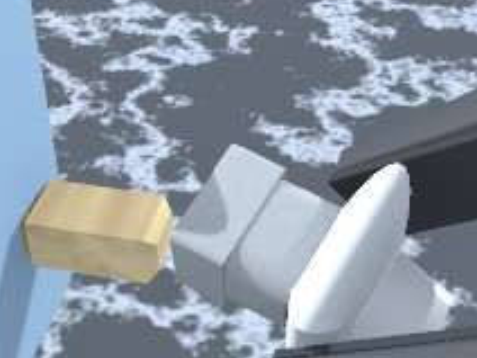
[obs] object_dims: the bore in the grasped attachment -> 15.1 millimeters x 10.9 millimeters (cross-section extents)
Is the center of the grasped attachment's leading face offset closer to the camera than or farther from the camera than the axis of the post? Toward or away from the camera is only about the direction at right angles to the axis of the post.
closer
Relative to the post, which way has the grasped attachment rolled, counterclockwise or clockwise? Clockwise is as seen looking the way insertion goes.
counterclockwise
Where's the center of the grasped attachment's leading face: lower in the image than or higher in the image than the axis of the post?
higher
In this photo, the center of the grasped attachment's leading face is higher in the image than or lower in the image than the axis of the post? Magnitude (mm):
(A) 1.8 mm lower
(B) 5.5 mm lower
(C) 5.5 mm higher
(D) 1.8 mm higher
C
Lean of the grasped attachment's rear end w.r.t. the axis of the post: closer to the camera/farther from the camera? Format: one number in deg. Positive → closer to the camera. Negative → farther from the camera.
7
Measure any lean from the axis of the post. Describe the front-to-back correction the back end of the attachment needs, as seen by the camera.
Leaning away from the camera
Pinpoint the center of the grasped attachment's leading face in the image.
(203, 213)
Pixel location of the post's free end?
(165, 241)
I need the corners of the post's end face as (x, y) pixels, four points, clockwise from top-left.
(171, 211), (173, 237), (159, 270), (157, 244)
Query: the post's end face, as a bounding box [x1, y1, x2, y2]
[157, 211, 173, 270]
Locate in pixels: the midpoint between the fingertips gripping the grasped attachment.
(333, 290)
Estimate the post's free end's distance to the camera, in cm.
17.5 cm
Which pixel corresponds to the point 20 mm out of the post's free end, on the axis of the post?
(267, 256)
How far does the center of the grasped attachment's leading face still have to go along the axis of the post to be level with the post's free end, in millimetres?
13.1 mm
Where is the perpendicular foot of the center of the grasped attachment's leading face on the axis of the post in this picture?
(232, 251)
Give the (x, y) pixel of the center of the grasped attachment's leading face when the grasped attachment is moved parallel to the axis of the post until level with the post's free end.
(122, 201)
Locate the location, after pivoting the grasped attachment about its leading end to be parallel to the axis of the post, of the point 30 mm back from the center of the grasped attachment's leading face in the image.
(398, 242)
